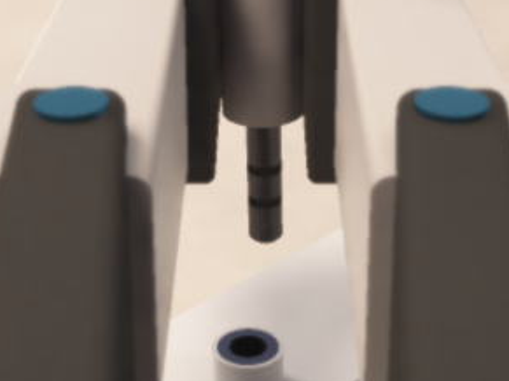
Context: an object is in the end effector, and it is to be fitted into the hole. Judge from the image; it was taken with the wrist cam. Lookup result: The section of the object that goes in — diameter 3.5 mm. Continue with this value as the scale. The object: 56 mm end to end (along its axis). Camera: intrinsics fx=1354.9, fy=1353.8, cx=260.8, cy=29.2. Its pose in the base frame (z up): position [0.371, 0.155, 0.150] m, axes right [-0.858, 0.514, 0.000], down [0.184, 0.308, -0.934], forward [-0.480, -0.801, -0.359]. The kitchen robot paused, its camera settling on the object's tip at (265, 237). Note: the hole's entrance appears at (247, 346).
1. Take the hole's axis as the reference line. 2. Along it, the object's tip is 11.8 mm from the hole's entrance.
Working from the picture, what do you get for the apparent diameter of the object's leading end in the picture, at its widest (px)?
24 px
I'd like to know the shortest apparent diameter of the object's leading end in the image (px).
12 px
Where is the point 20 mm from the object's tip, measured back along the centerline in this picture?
(261, 53)
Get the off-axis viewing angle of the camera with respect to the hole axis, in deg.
56 deg
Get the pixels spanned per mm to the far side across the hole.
5.6
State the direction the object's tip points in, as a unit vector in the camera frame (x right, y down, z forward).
[0.02, 0.94, 0.35]
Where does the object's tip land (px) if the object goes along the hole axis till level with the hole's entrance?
(265, 337)
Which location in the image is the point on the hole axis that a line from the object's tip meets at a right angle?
(247, 246)
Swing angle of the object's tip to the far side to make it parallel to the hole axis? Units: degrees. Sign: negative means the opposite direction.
1
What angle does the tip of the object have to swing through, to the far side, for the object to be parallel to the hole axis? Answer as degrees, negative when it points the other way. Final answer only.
1
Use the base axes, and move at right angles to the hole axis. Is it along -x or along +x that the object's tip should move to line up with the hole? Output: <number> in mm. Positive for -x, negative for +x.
-2.5
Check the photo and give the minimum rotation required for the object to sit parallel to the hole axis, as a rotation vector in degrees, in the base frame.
[-1, -1, 0]
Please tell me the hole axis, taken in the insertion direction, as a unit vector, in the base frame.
[0.00, 0.00, -1.00]
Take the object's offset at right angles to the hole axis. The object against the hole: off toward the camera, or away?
away
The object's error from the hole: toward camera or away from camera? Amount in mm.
Away from camera, 1.7 mm.
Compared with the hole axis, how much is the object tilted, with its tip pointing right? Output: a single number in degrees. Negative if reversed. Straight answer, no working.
1
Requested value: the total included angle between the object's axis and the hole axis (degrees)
1 deg
